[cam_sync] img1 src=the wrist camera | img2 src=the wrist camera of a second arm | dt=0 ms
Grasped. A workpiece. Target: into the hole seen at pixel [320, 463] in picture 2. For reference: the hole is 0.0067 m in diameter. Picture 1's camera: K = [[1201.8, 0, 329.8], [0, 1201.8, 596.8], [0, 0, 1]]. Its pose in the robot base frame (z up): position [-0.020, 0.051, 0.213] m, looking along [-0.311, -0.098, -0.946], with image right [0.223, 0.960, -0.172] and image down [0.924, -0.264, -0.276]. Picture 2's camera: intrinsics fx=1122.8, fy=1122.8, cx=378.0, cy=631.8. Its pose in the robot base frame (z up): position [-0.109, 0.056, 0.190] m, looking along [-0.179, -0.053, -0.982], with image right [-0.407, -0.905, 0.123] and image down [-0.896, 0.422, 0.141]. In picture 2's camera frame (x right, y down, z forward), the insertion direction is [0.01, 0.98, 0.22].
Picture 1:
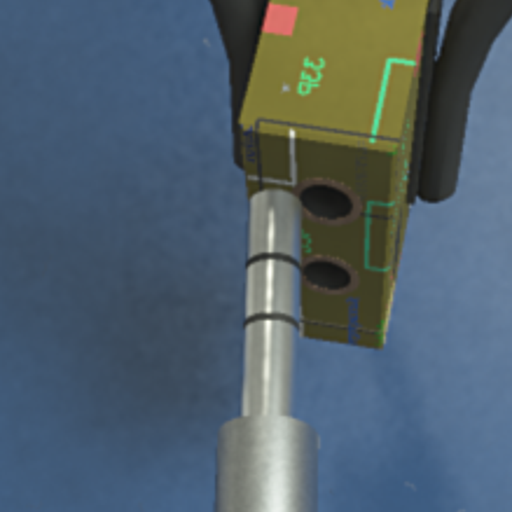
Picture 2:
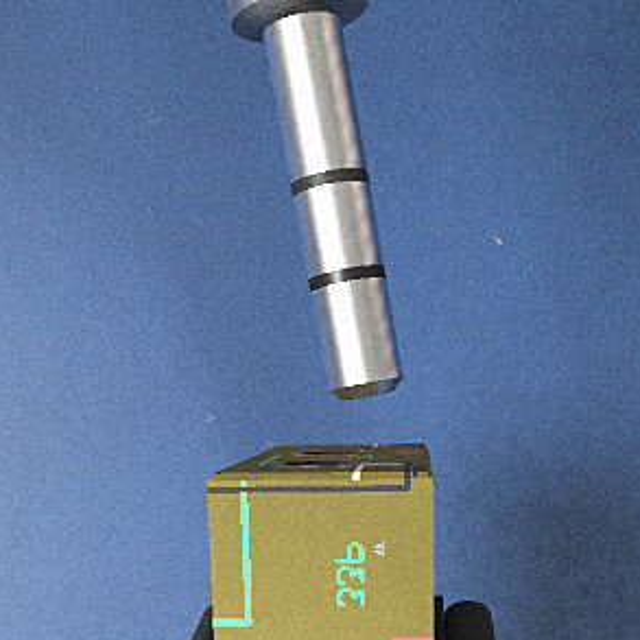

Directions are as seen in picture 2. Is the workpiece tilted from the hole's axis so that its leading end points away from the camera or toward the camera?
toward

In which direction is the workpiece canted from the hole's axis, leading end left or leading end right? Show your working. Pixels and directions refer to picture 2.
Leading end at (368, 395)
20 mm back along its center line: (323, 147)
If it were straight, that would be at (364, 140)
The difference has a component of 41.2 px left
At about 12.42 px/mm, that's 41.2 / 12.42 = 3.3 mm
Its back end leans asin(3.3 / 20) = 9° that way, so its leading end points right
=> right

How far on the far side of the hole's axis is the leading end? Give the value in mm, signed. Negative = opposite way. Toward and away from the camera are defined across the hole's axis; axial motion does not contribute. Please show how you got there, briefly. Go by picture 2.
Picture 2: leading end at (368, 395), hole at (320, 463)
Picture 1: leading end at (275, 199), hole at (326, 202)
Let g be the gap along the axis, d the offset away from picture 2's camera, and s the offset to the right in picture 2
s ≈ 4.3 mm
In picture 2 it looks 5.6 mm out along the axis: 1.0 g + 0.07 d = 5.6
In picture 1 it looks 1.1 mm out along the axis: 0.81 g + 0.58 d + 0.12 s = 1.1
Solving: g = 6.1 mm, d = -7.6 mm
=> -7.6

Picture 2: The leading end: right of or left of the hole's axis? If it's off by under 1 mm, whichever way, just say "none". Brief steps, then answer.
Leading end at (368, 395), hole at (320, 463)
Gap along the axis ≈ 6.1 mm
Pushed straight in, it lands at (369, 468)
Its miss has a component of 49.1 px right
Scale that way ≈ 11.32 px/mm
Offset = 49.1 / 11.32 = 4.3 mm
=> right
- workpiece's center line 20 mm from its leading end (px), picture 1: (270, 354)
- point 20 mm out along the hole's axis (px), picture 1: (295, 342)
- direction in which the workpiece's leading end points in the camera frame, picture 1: [0.01, -0.96, 0.29]
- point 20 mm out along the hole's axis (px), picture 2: (314, 233)
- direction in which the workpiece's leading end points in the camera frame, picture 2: [0.18, 0.97, 0.17]
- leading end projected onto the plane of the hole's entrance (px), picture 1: (285, 157)

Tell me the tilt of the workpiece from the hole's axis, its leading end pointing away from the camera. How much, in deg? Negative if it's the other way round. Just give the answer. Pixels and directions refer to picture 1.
0

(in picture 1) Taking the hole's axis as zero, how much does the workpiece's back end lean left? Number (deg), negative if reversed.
-10

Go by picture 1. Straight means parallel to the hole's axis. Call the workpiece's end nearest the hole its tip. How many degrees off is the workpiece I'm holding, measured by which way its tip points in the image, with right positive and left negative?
-10°
